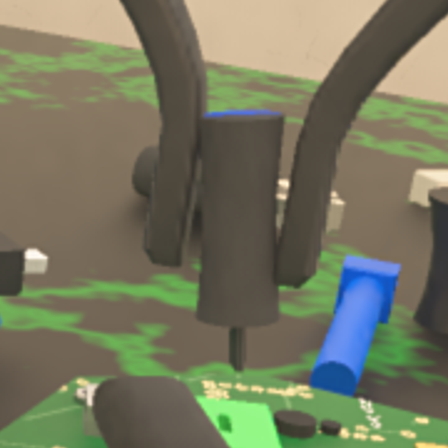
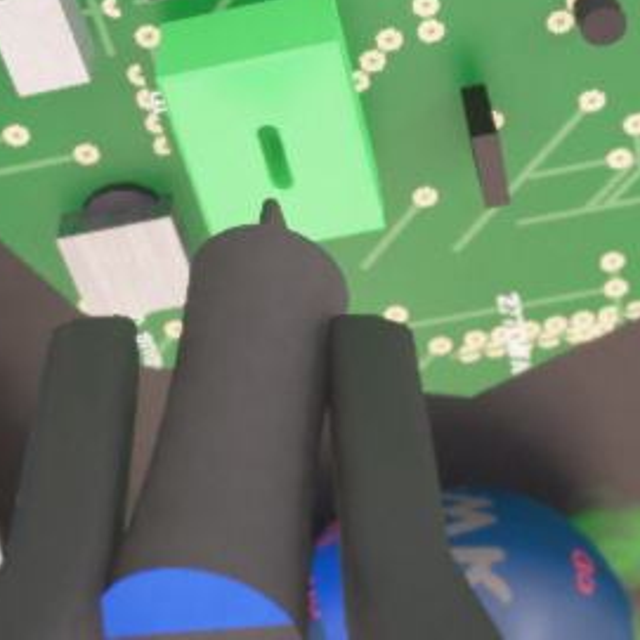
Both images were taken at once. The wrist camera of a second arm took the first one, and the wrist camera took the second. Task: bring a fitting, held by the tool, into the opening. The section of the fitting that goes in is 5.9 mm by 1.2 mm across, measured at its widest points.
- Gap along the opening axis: 7.9 mm
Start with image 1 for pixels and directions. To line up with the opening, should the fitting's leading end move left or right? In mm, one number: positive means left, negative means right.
0.2
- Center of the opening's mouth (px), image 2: [275, 159]
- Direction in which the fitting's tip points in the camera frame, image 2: [0.14, -0.51, 0.85]
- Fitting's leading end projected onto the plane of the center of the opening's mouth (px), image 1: [226, 422]
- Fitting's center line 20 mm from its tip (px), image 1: [239, 215]
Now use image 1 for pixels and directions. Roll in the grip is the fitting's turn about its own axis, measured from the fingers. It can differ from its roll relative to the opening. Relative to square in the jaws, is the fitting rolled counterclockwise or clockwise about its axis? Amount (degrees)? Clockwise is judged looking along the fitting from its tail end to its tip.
Counterclockwise, 17°
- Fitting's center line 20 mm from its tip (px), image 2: [238, 448]
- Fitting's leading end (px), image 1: [236, 366]
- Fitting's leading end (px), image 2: [280, 229]
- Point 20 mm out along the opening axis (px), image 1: [250, 278]
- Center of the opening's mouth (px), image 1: [225, 422]
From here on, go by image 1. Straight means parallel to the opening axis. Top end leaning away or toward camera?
away
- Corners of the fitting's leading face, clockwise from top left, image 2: [260, 198], [277, 195], [300, 259], [284, 262]
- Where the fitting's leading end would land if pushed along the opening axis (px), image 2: [277, 158]
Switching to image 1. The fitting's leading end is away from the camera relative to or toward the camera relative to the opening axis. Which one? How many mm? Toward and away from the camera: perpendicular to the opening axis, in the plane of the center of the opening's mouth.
Away, 0.1 mm
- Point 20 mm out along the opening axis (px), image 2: [283, 360]
